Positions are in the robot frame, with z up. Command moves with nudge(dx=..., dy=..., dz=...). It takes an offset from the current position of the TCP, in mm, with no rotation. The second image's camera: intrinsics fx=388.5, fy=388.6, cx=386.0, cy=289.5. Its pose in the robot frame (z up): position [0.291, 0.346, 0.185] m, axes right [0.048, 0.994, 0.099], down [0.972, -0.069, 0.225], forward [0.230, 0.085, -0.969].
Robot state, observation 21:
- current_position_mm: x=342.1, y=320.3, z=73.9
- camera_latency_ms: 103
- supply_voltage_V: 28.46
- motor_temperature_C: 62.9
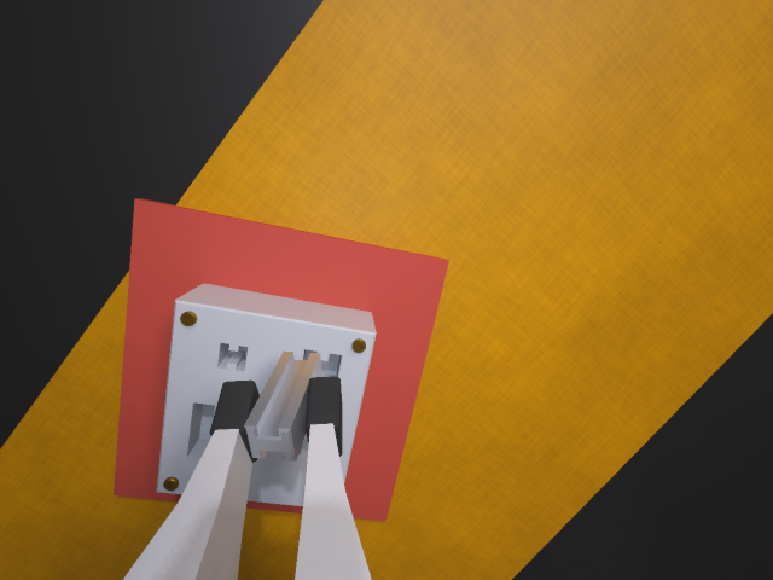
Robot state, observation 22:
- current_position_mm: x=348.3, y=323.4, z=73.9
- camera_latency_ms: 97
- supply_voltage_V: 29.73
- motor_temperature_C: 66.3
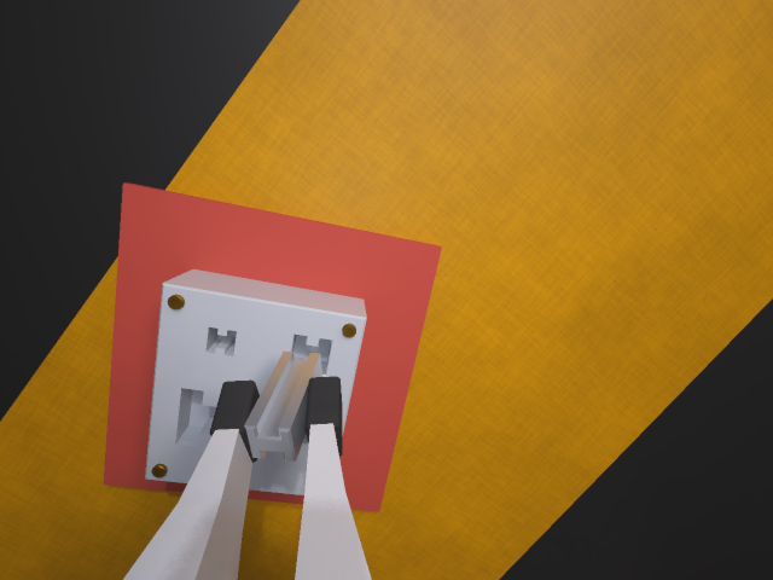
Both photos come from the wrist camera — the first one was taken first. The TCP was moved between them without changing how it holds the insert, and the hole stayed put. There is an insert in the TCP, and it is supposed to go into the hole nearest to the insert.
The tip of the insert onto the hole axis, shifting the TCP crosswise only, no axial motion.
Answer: nudge(dx=0.6, dy=0.9, dz=0.0)

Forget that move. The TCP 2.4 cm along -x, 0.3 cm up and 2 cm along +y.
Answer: nudge(dx=-24.0, dy=20.0, dz=3.0)

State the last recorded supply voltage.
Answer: 29.73 V

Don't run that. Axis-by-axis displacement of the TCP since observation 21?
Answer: x=6.2, y=3.1, z=0.0
